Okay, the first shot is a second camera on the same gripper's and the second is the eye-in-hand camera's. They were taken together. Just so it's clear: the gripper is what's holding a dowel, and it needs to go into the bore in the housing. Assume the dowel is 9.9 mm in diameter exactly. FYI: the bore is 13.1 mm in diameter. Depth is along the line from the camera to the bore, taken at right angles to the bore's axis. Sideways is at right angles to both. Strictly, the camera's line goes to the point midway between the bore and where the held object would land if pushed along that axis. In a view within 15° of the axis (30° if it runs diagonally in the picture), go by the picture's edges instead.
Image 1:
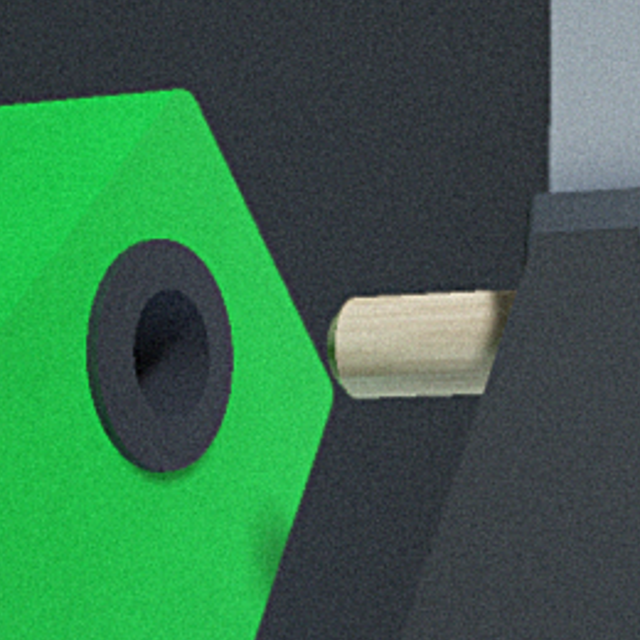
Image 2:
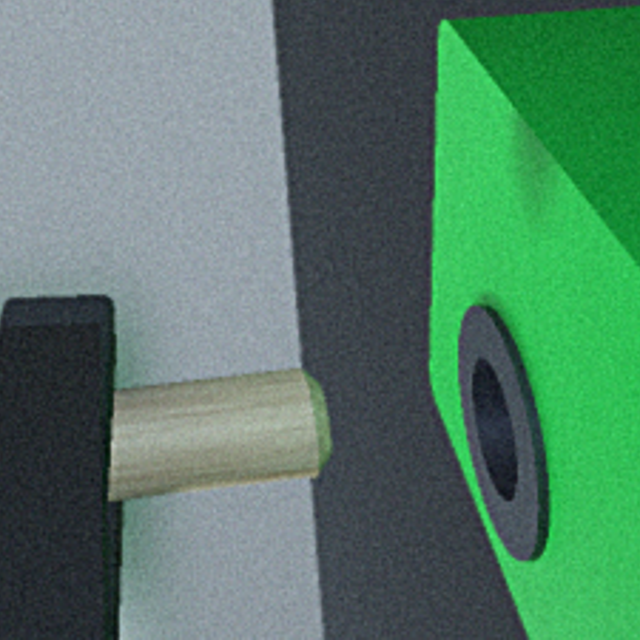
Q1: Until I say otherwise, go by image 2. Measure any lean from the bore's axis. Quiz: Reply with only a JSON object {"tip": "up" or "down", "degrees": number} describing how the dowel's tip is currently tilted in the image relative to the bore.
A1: {"tip": "up", "degrees": 2}
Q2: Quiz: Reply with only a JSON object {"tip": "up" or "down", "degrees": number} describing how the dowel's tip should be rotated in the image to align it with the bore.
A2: {"tip": "down", "degrees": 2}
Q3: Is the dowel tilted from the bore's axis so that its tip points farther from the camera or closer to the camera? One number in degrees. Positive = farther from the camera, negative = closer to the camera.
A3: 1
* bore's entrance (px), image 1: (174,353)
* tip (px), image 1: (342,348)
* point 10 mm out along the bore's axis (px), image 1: (269,348)
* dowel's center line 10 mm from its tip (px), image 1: (438,344)
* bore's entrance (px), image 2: (493,427)
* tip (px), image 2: (323,419)
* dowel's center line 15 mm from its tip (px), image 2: (172,437)
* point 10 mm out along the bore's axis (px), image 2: (392,435)
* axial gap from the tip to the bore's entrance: 16.7 mm
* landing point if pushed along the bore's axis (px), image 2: (490,406)
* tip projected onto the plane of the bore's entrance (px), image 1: (185,358)
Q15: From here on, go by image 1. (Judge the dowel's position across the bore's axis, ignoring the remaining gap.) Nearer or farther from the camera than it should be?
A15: farther
